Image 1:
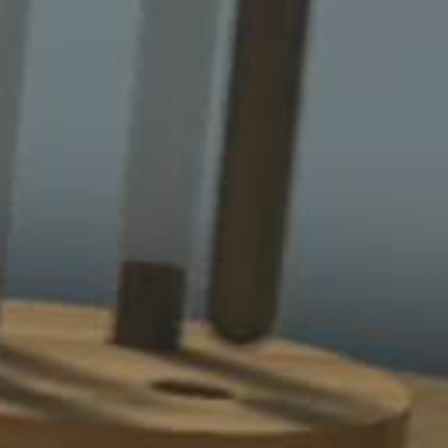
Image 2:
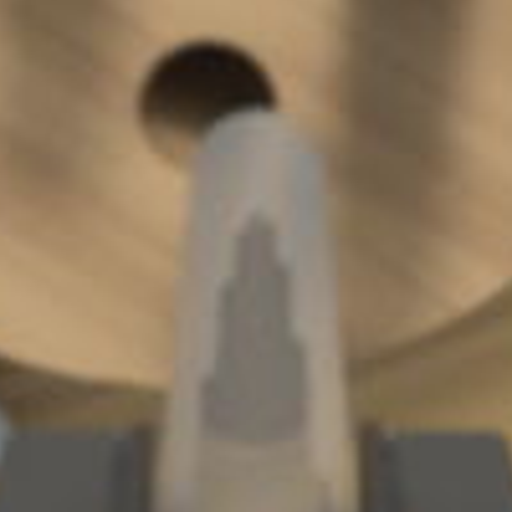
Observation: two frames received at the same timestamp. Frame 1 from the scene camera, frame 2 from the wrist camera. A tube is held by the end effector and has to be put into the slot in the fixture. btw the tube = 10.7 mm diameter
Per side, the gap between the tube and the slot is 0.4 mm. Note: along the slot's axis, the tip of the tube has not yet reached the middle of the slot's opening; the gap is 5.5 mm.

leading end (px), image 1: (237, 350)
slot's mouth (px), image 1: (193, 389)
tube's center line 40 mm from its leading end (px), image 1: (269, 41)
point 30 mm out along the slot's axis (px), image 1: (217, 159)
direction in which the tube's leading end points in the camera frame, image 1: [-0.08, 0.99, 0.11]
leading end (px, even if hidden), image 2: (258, 163)
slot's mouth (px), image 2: (207, 111)
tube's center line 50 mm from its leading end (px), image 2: (257, 347)
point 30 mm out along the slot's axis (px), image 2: (201, 202)
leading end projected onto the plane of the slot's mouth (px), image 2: (257, 147)
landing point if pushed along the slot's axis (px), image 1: (232, 392)

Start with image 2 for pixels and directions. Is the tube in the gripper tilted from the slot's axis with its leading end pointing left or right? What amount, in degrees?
0°

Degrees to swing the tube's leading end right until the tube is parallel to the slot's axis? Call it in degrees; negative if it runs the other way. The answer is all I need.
0

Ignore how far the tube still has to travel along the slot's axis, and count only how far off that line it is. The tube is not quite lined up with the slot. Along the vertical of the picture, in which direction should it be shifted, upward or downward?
Upward

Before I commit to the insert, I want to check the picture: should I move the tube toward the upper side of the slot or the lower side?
Move it toward the upper side in the picture.
